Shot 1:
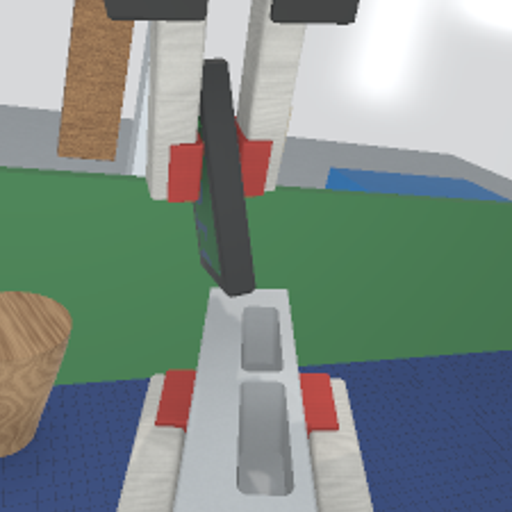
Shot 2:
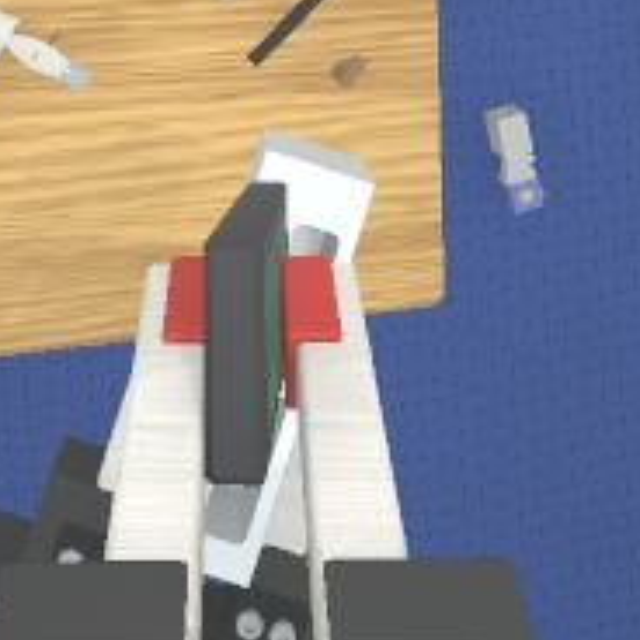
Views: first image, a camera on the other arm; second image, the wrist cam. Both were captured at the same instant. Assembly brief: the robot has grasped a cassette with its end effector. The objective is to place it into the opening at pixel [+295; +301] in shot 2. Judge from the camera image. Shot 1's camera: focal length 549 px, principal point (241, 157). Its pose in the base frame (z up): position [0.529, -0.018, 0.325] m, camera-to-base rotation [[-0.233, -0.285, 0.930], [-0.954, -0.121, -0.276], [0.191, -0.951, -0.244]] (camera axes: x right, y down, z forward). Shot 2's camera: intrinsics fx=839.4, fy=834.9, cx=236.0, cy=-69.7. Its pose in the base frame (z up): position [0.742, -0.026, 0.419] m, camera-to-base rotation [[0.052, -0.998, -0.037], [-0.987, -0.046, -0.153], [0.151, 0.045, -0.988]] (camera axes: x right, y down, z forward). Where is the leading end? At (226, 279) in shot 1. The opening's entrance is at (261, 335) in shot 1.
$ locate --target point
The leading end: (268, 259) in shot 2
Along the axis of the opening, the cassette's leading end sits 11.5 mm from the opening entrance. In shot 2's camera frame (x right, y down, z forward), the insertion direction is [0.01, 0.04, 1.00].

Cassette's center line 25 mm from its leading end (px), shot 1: (215, 194)
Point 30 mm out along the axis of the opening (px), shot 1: (263, 232)
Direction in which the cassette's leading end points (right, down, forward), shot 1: [0.12, 0.98, 0.12]
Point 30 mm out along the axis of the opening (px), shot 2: (305, 367)
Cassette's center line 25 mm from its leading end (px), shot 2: (257, 290)
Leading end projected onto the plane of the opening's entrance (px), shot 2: (266, 240)
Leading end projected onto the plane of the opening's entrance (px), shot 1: (226, 315)

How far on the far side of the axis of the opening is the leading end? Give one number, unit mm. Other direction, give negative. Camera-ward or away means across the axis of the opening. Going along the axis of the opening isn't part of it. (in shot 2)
-14

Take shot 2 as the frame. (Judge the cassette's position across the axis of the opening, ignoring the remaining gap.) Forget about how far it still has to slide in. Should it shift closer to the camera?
No

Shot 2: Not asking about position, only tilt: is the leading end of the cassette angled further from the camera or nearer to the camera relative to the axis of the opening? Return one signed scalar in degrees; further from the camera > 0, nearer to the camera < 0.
8

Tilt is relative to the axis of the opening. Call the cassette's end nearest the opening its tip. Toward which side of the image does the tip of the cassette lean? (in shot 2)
Right

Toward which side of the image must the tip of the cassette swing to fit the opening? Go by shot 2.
Left

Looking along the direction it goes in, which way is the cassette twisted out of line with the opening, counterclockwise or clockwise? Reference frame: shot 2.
It's twisted 19° counterclockwise out of line.

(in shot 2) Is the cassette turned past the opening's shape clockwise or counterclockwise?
counterclockwise

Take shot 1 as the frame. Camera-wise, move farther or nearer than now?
Nearer

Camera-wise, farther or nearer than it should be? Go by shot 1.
Farther
